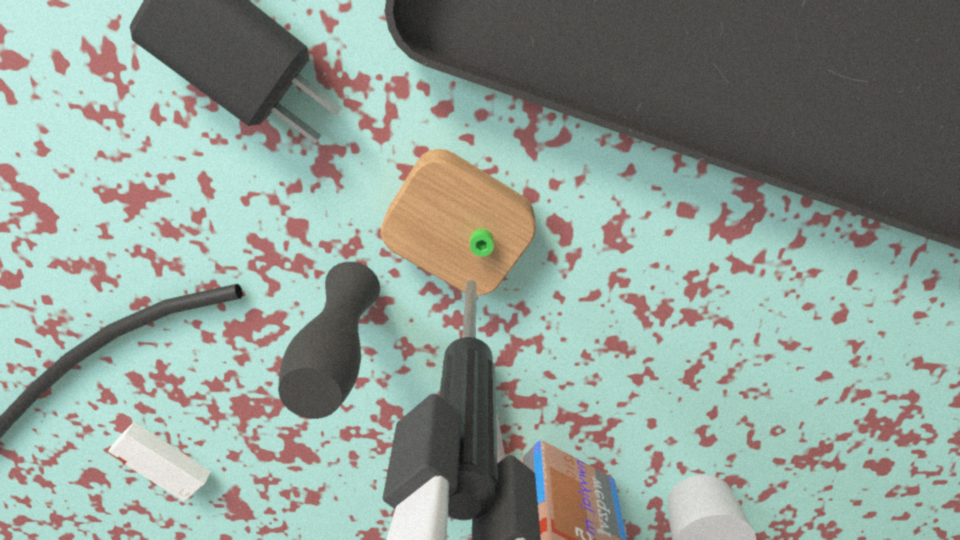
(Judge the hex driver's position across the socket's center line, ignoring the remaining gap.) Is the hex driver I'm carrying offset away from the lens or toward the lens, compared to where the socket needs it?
It's offset away from the lens.

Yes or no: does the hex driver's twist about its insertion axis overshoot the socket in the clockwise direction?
Yes

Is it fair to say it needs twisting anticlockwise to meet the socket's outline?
Yes

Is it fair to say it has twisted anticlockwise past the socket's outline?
No

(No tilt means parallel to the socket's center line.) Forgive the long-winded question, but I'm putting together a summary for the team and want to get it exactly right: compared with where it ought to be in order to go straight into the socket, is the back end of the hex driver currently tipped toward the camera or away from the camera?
Toward

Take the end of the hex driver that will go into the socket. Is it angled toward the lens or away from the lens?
Away from the lens

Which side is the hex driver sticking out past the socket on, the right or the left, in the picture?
left

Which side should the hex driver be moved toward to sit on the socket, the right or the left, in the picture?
right
